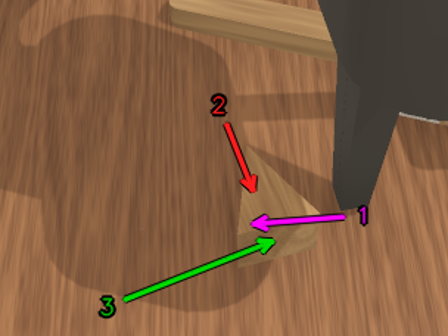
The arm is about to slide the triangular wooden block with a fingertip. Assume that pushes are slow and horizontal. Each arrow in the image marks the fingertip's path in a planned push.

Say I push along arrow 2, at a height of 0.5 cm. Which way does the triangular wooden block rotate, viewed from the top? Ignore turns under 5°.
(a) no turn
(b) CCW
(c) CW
a
